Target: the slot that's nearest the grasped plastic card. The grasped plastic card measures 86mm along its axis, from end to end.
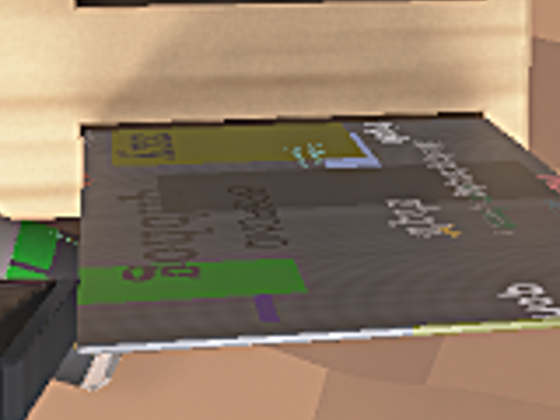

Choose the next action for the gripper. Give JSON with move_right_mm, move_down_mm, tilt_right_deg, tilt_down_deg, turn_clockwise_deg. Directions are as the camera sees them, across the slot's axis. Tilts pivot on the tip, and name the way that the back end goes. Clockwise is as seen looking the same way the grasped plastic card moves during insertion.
{"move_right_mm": -0.1, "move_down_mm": -0.1, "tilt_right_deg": 0, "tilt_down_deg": 0, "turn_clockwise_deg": 0}
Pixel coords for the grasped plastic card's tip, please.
(289, 127)
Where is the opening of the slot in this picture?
(287, 124)
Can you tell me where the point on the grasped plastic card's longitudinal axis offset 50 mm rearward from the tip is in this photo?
(347, 221)
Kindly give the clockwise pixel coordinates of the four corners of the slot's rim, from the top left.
(85, 124), (480, 111), (480, 123), (85, 137)
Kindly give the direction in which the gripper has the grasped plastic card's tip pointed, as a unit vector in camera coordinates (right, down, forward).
[-0.18, -0.16, 0.97]
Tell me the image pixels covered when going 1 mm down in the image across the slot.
7.3
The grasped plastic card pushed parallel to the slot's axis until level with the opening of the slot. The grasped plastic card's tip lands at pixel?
(288, 125)
